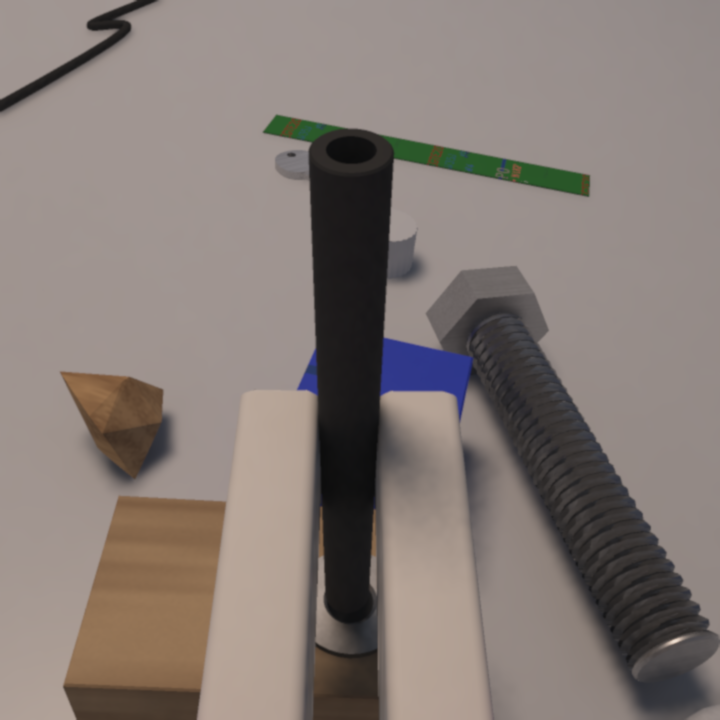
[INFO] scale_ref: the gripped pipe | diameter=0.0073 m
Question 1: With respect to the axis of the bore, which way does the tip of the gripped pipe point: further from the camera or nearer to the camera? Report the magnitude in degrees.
5° further
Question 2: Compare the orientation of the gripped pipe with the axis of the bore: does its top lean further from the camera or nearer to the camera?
nearer
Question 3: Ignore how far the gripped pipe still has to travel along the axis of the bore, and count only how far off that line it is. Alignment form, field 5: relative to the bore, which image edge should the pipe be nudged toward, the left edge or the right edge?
Right edge
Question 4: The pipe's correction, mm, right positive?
1 mm
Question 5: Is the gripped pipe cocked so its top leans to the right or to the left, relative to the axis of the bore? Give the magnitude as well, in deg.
3° left
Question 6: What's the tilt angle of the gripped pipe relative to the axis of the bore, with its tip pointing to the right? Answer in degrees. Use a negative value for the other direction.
3
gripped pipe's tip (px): (347, 591)
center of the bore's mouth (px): (350, 599)
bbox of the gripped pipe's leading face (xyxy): [325, 571, 369, 612]
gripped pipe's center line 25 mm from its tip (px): (347, 510)
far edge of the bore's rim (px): (353, 578)
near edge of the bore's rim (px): (347, 620)
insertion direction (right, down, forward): [-0.08, 0.73, 0.68]
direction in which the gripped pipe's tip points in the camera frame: [-0.02, 0.68, 0.74]
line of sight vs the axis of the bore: 30°
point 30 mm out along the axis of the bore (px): (366, 488)
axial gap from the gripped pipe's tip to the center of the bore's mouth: 2 mm
